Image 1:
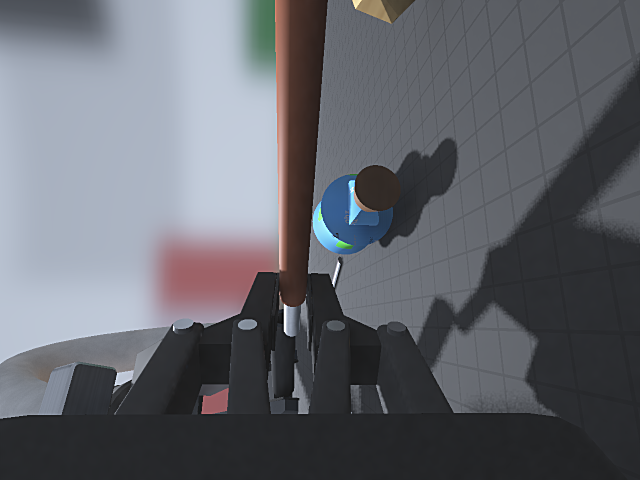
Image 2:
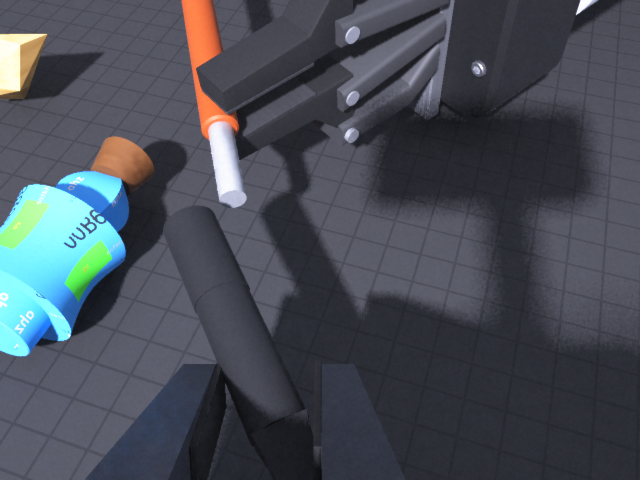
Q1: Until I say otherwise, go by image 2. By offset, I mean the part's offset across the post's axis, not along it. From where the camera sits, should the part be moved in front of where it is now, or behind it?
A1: behind
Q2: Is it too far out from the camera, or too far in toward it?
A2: Too far in toward the camera, 3.5 mm.
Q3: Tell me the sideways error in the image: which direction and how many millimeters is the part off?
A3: Left, 10.3 mm
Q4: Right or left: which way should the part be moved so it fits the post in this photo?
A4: right
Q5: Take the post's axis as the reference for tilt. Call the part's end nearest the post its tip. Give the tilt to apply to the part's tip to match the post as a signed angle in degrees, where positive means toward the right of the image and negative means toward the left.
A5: +13°
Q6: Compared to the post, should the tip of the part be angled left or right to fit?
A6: Right.
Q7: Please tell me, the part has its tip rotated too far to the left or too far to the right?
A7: Too far to the left.
